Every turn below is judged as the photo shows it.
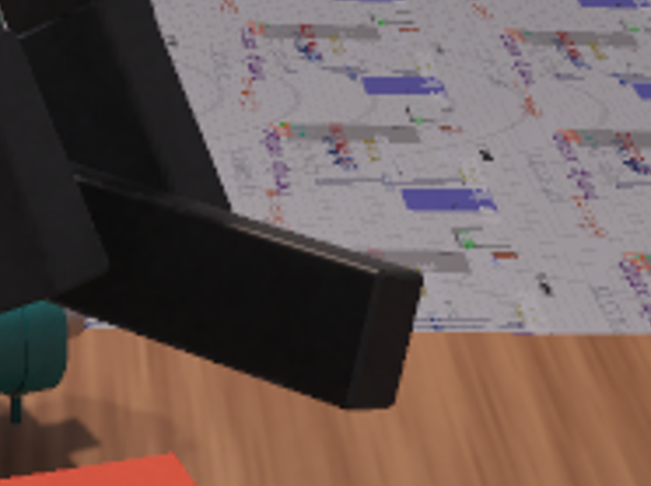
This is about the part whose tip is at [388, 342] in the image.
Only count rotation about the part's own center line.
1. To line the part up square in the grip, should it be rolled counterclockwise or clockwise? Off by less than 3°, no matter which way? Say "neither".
Counterclockwise
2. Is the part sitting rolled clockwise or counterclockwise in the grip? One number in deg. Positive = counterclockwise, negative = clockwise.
-20.0
